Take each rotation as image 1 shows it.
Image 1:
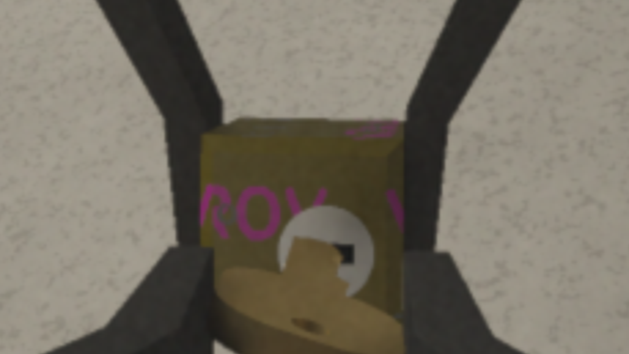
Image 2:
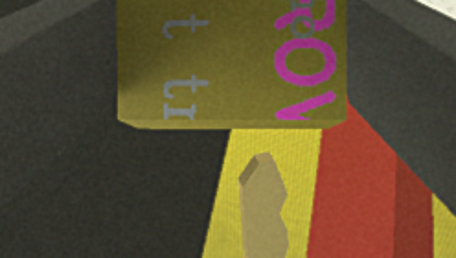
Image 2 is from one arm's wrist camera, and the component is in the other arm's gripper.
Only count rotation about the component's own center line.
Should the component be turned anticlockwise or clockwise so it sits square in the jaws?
anticlockwise
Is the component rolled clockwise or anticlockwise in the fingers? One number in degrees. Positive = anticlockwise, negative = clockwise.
-17
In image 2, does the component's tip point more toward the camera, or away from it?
toward
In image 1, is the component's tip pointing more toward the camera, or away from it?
away
